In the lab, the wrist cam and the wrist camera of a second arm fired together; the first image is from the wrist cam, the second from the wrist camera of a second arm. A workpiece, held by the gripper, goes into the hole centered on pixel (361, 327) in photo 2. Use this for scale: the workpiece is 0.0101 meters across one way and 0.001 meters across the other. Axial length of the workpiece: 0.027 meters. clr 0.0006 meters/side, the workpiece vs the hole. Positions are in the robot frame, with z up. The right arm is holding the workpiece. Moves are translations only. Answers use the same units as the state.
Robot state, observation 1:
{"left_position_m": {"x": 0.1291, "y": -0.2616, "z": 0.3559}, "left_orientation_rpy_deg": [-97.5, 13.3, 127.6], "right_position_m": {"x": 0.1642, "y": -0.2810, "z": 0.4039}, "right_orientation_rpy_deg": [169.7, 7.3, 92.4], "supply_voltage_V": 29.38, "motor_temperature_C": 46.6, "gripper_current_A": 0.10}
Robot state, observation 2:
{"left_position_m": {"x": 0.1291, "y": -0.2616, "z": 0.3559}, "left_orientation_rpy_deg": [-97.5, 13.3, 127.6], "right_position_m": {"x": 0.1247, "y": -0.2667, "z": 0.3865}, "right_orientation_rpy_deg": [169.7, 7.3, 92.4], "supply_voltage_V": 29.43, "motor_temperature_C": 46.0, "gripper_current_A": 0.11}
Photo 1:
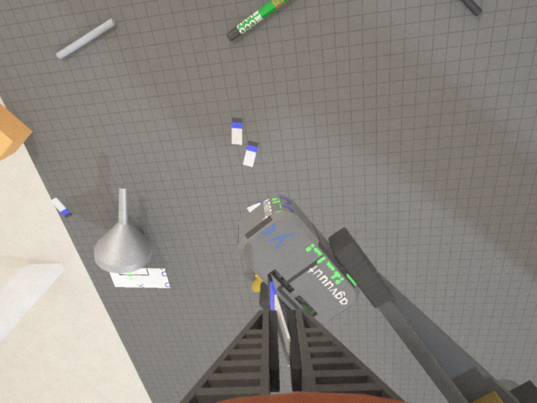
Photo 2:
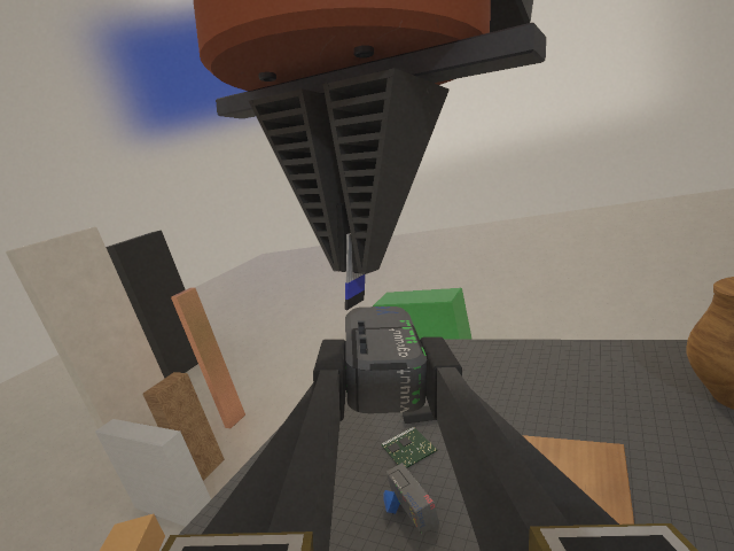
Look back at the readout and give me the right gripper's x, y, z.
{"x": 0.1247, "y": -0.2667, "z": 0.3865}
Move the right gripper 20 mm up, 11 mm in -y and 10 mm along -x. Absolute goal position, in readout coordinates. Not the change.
{"x": 0.1147, "y": -0.2777, "z": 0.4065}
